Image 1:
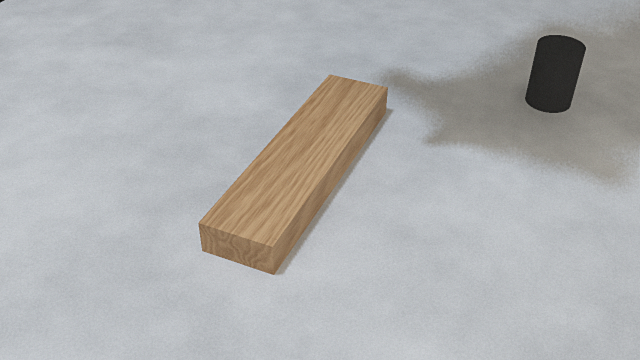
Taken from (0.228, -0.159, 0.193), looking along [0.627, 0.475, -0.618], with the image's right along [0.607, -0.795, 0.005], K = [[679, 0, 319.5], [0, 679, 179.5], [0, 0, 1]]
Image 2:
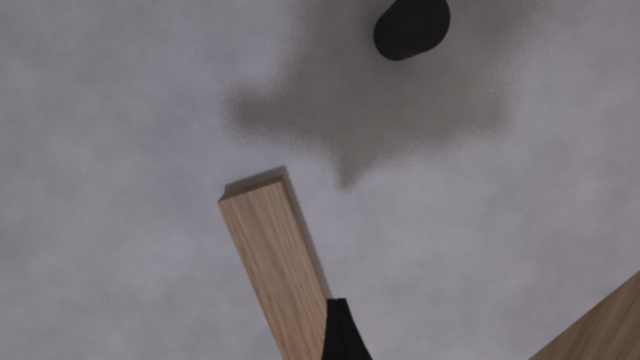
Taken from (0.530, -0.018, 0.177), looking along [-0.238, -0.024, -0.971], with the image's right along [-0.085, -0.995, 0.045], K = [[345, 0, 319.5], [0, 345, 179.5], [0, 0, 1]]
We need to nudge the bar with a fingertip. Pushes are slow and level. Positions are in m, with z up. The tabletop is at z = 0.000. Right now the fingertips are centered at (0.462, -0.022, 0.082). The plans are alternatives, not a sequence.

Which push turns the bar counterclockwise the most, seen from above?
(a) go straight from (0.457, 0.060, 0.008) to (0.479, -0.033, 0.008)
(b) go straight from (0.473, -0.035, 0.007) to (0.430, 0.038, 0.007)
(b)

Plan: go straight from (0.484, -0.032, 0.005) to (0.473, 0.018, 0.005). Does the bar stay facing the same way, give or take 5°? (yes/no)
no

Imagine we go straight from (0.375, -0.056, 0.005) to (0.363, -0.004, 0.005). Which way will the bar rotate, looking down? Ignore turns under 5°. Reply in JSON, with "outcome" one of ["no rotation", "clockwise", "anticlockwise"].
{"outcome": "clockwise"}
